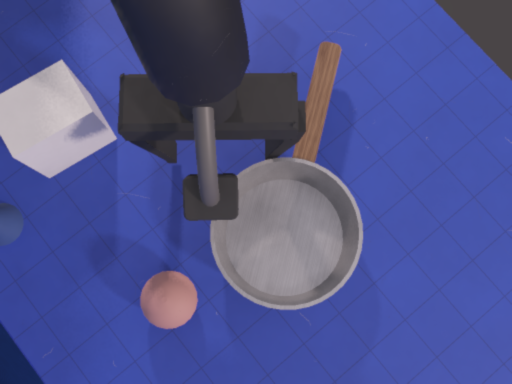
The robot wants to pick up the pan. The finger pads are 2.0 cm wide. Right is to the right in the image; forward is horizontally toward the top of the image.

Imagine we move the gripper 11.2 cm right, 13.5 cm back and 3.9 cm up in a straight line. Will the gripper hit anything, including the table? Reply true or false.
true
